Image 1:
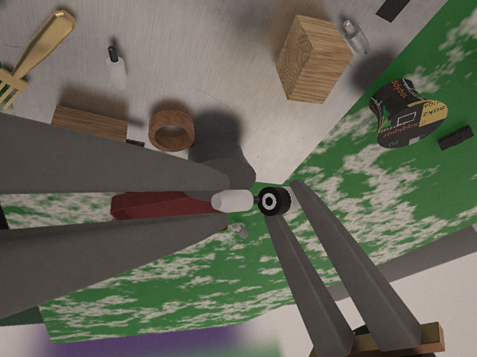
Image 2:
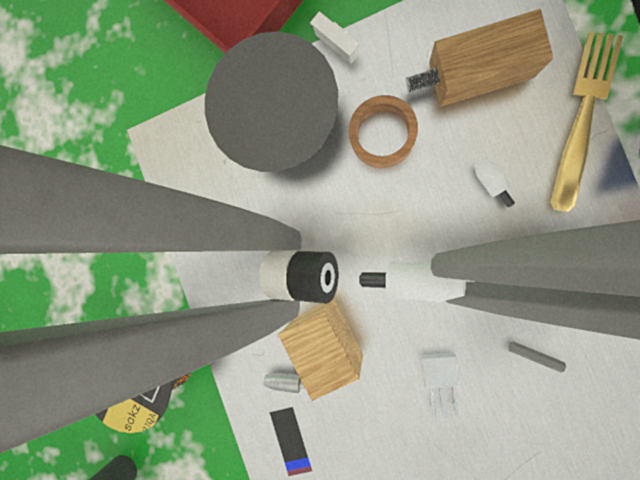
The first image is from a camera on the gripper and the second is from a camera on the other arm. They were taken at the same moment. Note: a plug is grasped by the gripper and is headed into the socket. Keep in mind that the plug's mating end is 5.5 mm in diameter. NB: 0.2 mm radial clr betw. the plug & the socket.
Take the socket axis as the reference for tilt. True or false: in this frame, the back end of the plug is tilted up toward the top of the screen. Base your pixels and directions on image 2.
True
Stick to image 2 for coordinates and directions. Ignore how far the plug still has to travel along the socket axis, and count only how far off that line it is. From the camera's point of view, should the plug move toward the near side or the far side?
Toward the near side.
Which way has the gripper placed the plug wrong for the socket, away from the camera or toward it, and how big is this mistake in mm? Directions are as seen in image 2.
Away from the camera, 1.8 mm.
